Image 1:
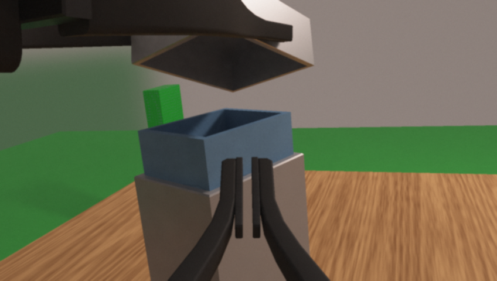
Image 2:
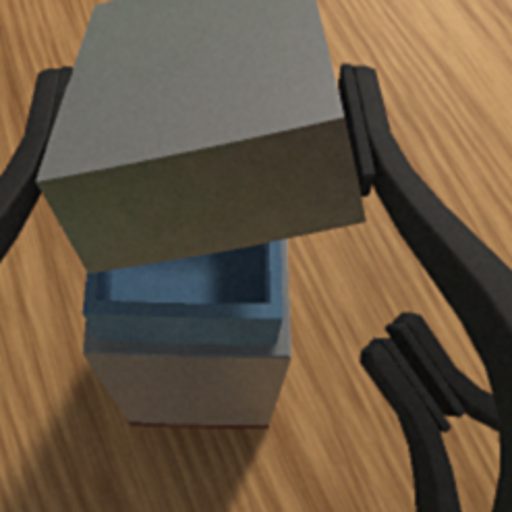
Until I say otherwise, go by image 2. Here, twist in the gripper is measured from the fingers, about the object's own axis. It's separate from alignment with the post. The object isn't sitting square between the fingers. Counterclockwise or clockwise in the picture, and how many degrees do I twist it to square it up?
Counterclockwise, 2°
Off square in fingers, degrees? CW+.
+2°
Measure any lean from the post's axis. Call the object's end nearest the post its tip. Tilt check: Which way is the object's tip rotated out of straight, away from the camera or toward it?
The tip is rotated 21° toward the camera.
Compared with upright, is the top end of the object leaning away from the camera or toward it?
away
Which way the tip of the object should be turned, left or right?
It should be turned to the left.
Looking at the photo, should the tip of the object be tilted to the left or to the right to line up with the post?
To the left.
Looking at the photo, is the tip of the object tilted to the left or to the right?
To the right.
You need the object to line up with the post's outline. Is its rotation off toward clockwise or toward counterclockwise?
It's off toward counterclockwise.
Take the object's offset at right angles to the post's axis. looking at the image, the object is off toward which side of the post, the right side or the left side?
the right side
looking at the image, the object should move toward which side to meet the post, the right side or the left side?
the left side
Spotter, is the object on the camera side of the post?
No
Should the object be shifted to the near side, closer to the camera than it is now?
Yes
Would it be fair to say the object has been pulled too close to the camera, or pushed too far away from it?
pushed
